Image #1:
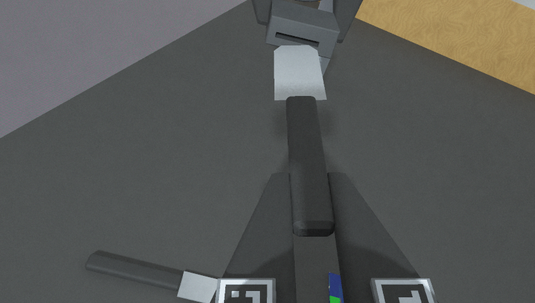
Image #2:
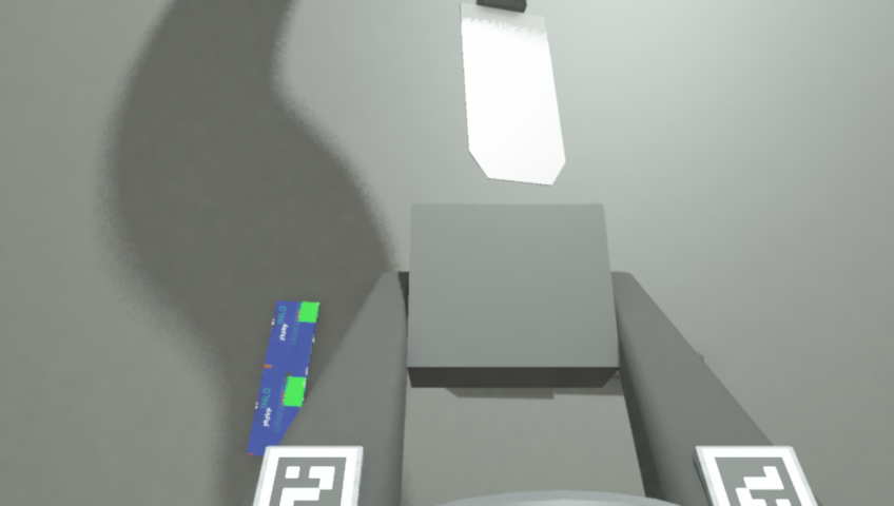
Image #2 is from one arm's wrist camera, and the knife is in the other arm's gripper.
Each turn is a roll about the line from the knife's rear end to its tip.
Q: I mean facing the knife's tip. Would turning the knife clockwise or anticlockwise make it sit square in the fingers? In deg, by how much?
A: 0 deg
